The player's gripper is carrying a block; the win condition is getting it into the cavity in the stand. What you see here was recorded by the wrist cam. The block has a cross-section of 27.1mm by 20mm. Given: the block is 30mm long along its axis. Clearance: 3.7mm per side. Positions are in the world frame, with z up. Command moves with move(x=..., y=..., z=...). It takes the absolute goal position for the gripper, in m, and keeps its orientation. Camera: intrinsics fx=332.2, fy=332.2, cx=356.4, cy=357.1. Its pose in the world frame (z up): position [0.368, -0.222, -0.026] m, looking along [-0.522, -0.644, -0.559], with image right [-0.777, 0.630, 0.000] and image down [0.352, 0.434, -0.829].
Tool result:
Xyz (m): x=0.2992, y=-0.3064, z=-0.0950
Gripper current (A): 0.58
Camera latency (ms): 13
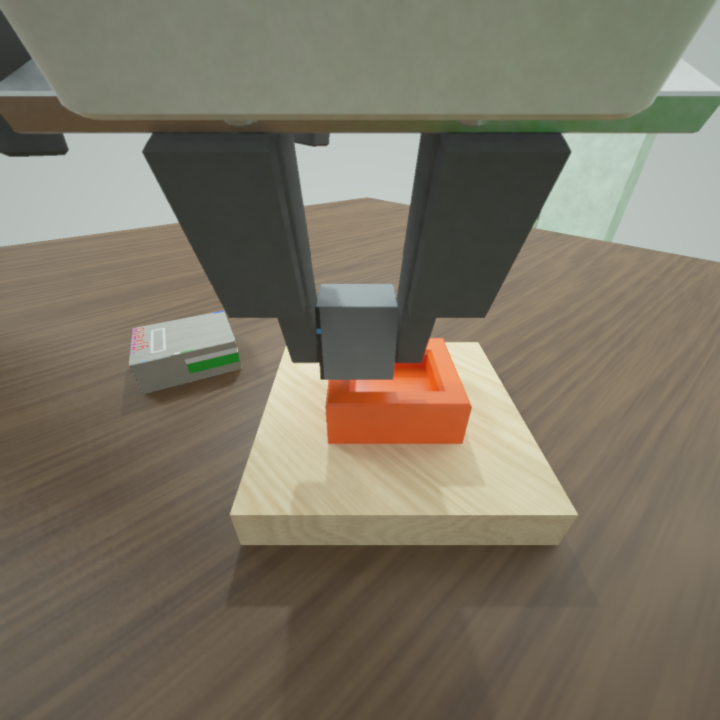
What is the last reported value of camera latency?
13 ms
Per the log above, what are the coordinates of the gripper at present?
x=0.2992, y=-0.3064, z=-0.0950
